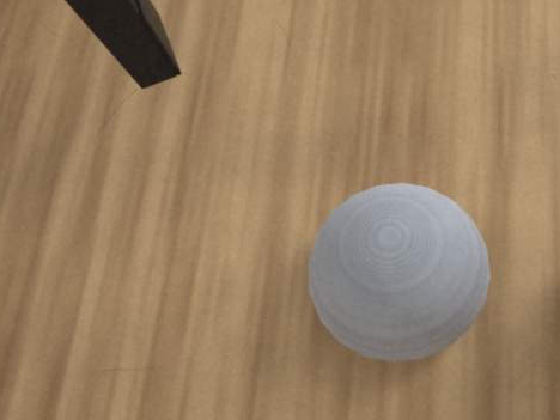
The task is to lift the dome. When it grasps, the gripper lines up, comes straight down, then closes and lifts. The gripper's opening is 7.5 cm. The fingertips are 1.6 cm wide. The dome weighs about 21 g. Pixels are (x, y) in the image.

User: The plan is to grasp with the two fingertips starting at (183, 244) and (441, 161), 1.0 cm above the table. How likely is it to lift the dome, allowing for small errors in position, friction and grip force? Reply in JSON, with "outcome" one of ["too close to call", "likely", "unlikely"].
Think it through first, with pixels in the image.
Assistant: Way in: clear.
The fingers overlap it by 0.9 cm from their tips.
They only catch its edge, so the first finger pushes it aside.
Answer: {"outcome": "unlikely"}
